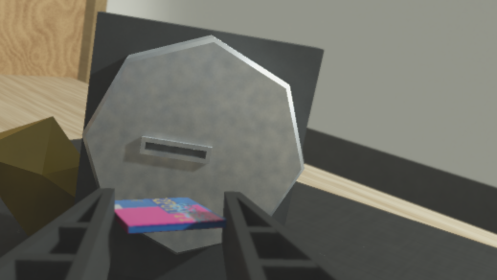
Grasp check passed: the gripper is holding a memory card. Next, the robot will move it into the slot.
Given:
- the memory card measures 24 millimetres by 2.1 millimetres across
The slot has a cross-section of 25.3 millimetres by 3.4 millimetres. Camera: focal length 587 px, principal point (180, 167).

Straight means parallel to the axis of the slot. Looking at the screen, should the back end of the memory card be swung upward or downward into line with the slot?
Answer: downward

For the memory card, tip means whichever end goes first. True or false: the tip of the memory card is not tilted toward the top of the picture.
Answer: True

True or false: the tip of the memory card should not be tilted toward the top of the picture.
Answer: False

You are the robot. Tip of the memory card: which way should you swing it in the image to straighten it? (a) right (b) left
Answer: a

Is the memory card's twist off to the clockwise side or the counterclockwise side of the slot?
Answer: counterclockwise

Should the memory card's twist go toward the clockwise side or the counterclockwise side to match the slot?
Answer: clockwise

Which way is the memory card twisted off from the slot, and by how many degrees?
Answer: Counterclockwise, 7°

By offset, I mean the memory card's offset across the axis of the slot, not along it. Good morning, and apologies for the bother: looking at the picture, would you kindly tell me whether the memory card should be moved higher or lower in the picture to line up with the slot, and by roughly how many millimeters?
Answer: Lower, by 4 mm

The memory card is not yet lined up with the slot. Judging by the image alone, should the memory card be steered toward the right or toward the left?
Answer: Toward the right
